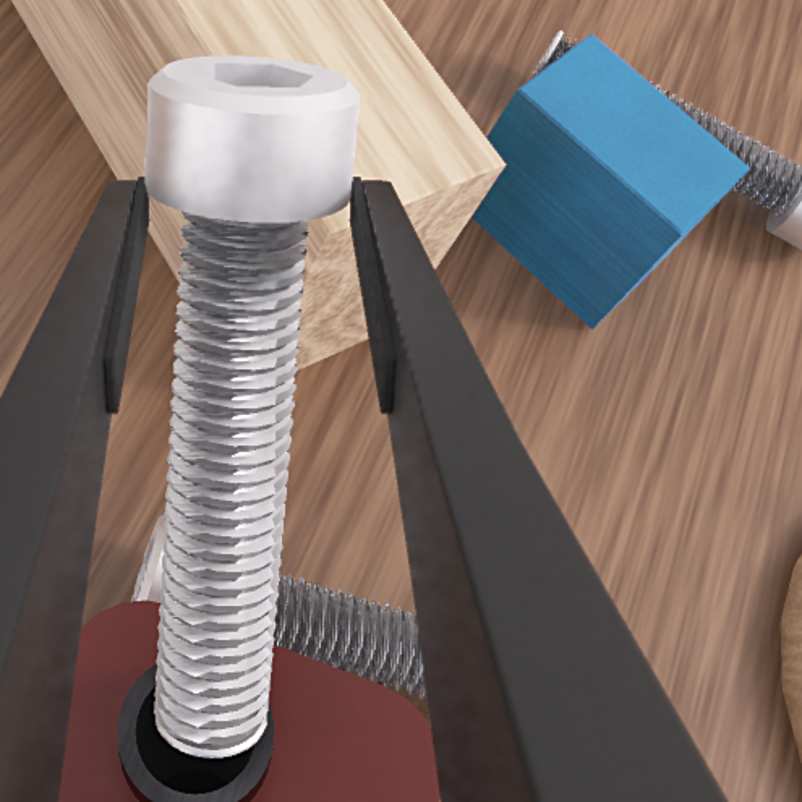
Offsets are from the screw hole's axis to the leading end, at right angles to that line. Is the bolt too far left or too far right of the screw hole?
right

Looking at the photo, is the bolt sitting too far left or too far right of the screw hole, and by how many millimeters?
Too far right, 1.9 mm

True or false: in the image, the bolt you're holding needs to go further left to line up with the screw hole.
True

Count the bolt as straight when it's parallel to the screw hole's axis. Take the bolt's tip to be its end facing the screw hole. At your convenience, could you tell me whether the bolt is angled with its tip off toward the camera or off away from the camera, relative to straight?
Toward
